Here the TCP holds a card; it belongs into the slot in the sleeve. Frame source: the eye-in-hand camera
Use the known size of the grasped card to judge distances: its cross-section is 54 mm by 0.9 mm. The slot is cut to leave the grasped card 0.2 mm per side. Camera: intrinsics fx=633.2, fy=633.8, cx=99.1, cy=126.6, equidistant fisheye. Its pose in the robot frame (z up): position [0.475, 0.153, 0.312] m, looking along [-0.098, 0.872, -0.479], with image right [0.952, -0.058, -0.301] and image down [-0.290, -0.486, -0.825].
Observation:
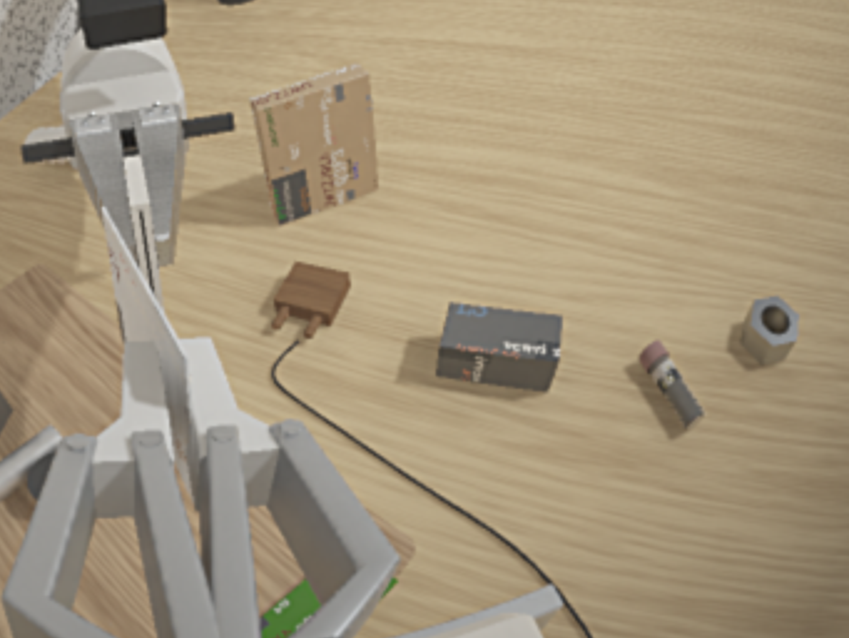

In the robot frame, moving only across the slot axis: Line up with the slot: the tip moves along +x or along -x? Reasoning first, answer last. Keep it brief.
Move right ≈ 12.9 mm, along [0.98, -0.02, -0.19]
Move to the far side ≈ 3.7 mm, along [-0.19, -0.10, -0.98]
x: 12.9 × 0.98 + 3.7 × -0.19 = 11.9 mm
Answer: +x
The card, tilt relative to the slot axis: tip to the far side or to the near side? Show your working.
If it were straight, the card would be seen about 37° from end-on
It's seen about 31° from end-on
Its back end leans 37 - 31 = 6° to the near side, so its tip points to the far side
Answer: Far side
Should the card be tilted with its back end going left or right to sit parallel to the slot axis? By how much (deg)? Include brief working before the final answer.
Tip at [113, 276]
50 mm back along its center line: [152, 359]
If it were straight, that would be at [121, 381]
The difference has a component of 33.7 px right
At about 3.55 px/mm, that's 33.7 / 3.55 = 9.5 mm
Its back end leans asin(9.5 / 50) = 11° that way, so its tip points left
Answer: 11° left
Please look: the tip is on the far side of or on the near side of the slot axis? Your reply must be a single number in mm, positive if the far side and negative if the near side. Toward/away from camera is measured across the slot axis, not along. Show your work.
Tip at [113, 276], slot at [150, 275]
Gap along the axis ≈ 3.4 mm
Pushed straight in, it lands at [112, 271]
Its miss has a component of 8.2 px to the near side
Scale that way ≈ 2.24 px/mm
Offset = 8.2 / 2.24 = 3.7 mm
Answer: -3.7
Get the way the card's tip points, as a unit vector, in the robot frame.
[-0.21, 0.96, -0.18]
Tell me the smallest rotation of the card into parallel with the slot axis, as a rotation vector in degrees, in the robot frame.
[5, -1, -12]
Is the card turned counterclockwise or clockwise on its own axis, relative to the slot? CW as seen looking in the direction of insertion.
Clockwise
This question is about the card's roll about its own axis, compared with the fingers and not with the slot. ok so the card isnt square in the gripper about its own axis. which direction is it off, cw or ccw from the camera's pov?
ccw
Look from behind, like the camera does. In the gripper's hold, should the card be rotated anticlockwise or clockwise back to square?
It should be rotated clockwise by 6 degrees.
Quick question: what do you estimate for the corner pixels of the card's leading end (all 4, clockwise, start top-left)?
[102, 211], [104, 210], [123, 335], [121, 336]
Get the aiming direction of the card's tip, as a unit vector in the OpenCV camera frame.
[-0.20, -0.26, 0.95]
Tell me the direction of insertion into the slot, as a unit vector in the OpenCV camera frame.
[-0.03, -0.40, 0.92]
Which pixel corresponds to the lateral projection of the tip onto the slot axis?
[151, 280]
